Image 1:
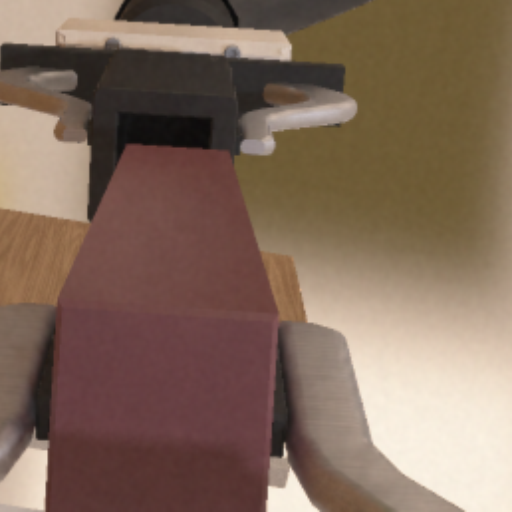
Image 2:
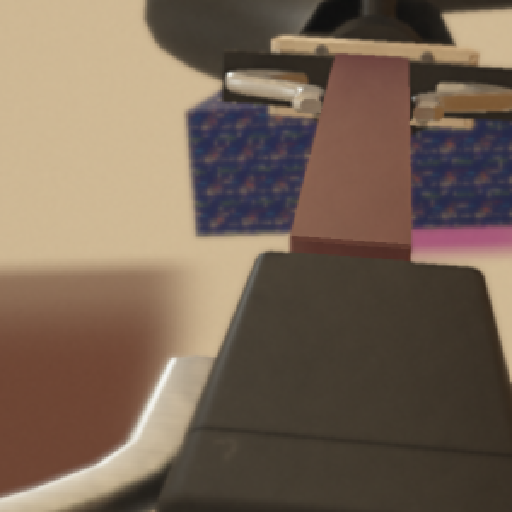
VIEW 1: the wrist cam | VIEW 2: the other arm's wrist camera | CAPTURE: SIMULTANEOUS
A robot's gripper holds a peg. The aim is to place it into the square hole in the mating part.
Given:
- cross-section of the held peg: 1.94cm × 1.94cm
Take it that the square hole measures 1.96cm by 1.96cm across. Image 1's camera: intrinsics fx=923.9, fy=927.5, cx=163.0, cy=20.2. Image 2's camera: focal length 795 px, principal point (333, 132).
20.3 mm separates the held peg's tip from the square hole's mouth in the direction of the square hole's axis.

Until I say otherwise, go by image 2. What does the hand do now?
Tilt the peg's tail end 7.8 deg away from the camera, pivoting on its tip. Shift the peg 3.2 mm right and 0.8 mm towards the camera. Then guide it straight in.
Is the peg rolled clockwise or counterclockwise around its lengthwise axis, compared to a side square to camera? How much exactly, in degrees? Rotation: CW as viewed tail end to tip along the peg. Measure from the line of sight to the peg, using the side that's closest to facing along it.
Clockwise, 2.4 deg
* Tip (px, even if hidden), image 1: (174, 197)
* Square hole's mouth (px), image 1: (161, 161)
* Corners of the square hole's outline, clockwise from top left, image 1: (118, 113), (211, 119), (205, 209), (113, 203)
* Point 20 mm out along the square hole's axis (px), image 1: (158, 192)
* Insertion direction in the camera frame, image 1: [0.03, -0.14, 0.99]
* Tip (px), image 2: (347, 293)
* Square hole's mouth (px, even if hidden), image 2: (362, 359)
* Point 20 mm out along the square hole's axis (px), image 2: (367, 292)
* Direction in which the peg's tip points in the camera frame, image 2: [-0.08, 0.40, -0.91]
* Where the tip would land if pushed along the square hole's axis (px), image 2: (339, 362)
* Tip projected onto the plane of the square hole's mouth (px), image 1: (176, 165)
